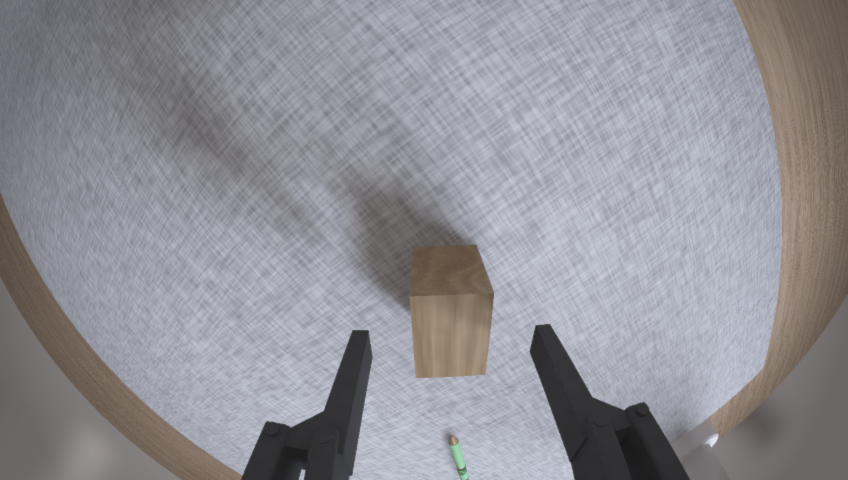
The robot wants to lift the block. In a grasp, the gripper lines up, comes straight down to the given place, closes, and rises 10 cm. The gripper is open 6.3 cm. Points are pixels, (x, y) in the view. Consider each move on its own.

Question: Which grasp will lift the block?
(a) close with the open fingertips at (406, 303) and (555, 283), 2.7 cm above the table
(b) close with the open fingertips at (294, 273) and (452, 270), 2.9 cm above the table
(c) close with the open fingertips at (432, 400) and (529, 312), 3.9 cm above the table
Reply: (a)

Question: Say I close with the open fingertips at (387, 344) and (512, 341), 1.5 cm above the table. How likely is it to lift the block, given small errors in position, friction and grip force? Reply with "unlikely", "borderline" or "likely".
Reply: borderline

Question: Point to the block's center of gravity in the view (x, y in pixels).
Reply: (448, 309)

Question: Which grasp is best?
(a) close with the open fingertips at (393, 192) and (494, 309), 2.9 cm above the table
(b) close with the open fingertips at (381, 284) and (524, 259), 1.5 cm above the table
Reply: (b)

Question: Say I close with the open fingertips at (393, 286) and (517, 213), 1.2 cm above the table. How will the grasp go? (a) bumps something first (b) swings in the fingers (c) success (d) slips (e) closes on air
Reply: d

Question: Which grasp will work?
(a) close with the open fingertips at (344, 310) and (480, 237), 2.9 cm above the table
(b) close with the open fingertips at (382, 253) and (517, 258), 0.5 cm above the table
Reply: (b)

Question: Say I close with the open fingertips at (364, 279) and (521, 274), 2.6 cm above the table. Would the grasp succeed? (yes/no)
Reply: yes

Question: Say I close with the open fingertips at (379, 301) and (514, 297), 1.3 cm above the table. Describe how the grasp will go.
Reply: It's held firmly, and lifts cleanly.

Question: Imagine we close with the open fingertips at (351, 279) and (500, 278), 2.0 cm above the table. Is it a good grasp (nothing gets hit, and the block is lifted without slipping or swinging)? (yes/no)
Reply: yes
